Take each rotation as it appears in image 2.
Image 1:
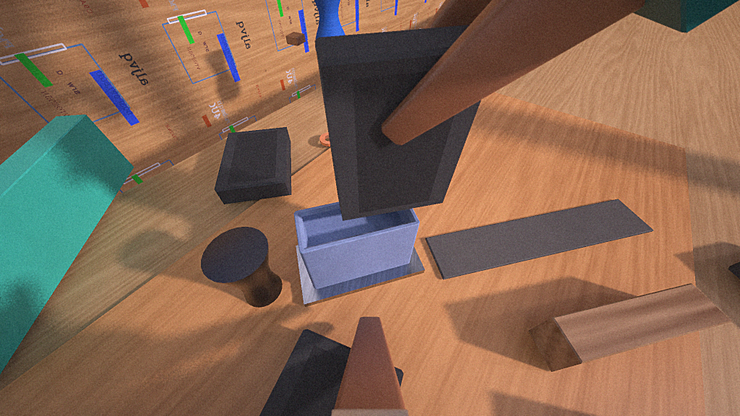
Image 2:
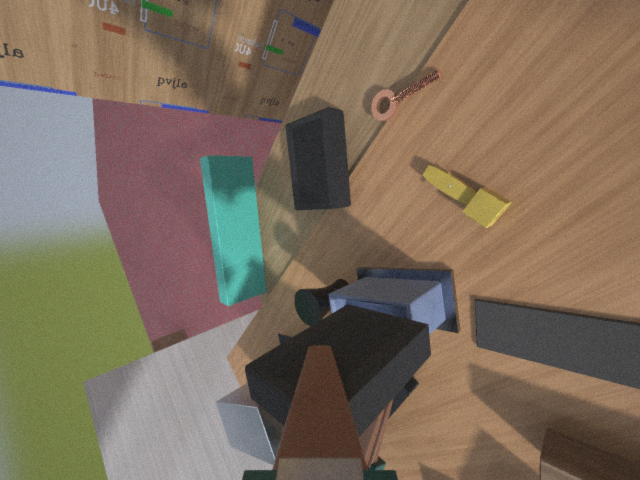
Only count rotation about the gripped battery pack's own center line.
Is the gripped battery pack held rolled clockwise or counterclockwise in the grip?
counterclockwise

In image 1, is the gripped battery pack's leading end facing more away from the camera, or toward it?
away

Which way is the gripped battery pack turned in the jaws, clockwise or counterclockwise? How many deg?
counterclockwise, 9 deg
